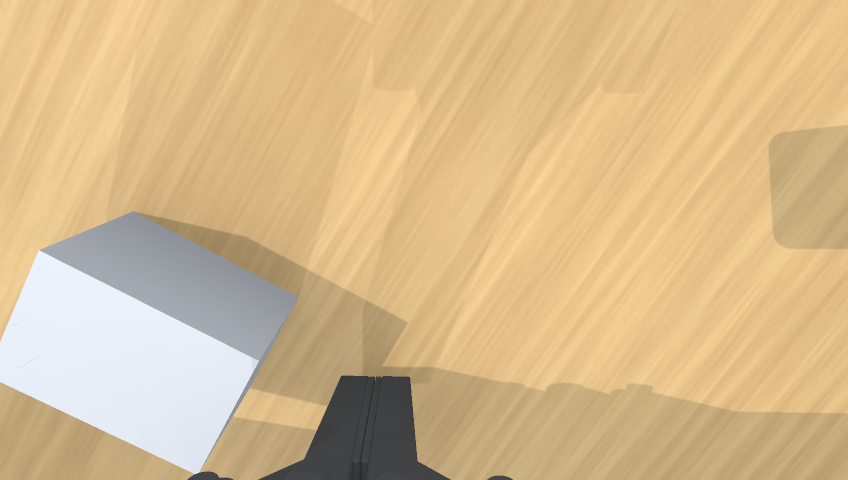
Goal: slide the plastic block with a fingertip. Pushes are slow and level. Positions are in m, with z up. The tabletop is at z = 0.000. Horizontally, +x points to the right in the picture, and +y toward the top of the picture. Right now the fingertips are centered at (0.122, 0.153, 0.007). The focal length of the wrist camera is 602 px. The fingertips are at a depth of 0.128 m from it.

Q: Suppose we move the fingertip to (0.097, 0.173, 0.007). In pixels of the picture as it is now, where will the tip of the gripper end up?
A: (254, 325)

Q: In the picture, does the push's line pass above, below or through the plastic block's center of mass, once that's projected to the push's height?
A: Above it

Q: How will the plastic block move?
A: It slides, and turns counterclockwise by about 20° (seen from above).
